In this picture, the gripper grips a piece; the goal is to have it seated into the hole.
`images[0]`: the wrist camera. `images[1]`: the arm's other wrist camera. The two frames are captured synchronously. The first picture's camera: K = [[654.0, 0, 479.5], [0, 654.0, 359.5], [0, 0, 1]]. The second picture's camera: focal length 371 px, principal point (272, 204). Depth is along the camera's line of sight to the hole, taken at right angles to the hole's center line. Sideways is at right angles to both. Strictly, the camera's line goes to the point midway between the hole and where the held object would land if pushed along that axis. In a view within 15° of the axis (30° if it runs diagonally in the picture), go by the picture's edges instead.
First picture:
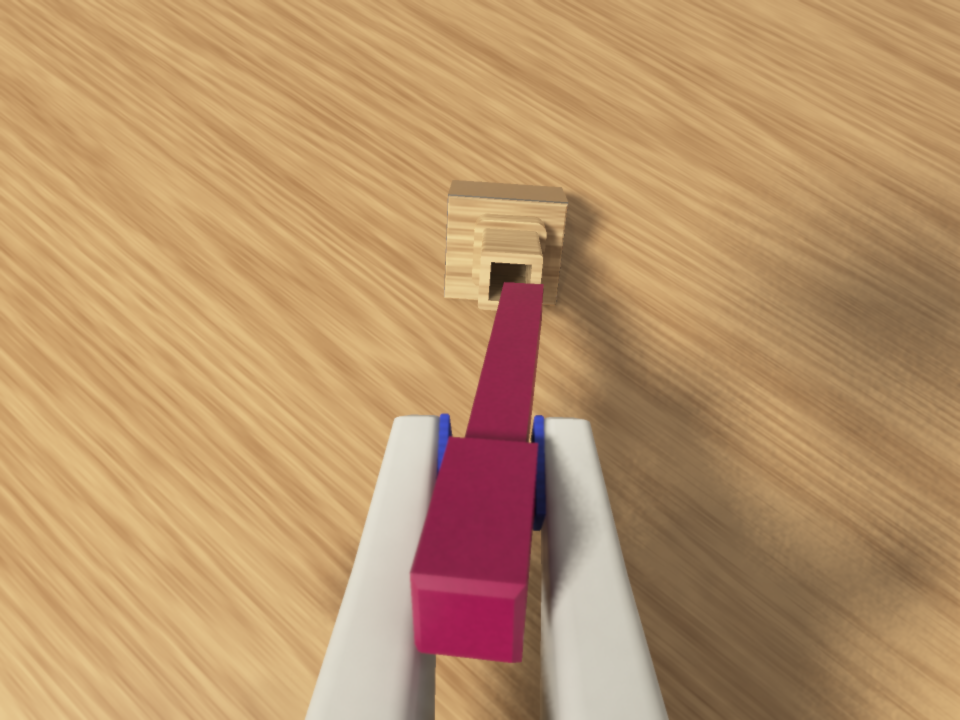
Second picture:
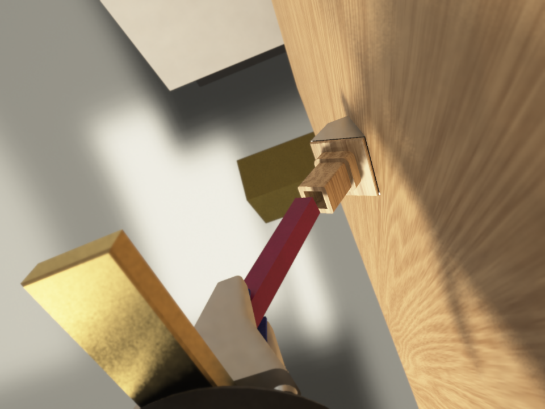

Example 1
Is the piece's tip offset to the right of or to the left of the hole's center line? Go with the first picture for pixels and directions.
right
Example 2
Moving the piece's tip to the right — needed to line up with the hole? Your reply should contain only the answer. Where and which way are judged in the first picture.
no
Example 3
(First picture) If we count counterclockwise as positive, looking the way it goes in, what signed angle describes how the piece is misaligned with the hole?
3°
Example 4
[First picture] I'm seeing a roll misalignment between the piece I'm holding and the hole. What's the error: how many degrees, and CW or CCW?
3° CCW
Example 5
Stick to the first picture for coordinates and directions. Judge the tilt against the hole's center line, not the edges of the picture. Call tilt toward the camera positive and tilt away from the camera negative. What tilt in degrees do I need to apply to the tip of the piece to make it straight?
-2°
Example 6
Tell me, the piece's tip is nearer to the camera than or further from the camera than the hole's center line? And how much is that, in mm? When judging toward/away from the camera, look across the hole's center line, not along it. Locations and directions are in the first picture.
further, 1.7 mm
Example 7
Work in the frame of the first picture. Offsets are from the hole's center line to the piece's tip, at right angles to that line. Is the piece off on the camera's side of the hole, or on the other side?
the other side
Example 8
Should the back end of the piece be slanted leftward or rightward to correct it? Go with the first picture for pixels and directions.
It should be slanted rightward.
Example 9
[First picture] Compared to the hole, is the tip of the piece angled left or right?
Right.
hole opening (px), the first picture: (509, 282)
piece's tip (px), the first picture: (523, 301)
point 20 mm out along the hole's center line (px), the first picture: (511, 318)
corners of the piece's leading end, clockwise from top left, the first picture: (504, 282), (543, 284), (541, 320), (503, 318)
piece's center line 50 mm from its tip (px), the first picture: (498, 440)
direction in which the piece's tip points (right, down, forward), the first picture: [0.13, -0.48, 0.87]
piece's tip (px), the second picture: (307, 205)
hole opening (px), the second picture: (315, 200)
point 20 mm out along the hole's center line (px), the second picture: (291, 230)
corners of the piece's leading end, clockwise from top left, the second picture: (295, 198), (312, 196), (320, 212), (303, 212)
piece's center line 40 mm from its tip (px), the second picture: (261, 284)
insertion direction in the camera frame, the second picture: [0.53, -0.59, 0.61]
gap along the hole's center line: 7.4 mm
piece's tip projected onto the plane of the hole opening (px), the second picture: (316, 194)
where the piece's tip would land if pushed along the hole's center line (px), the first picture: (521, 289)
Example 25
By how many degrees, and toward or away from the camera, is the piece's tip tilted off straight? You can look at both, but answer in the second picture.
2 degrees, toward the camera.
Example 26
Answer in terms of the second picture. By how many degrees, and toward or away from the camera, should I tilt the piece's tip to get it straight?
2 degrees, away from the camera.
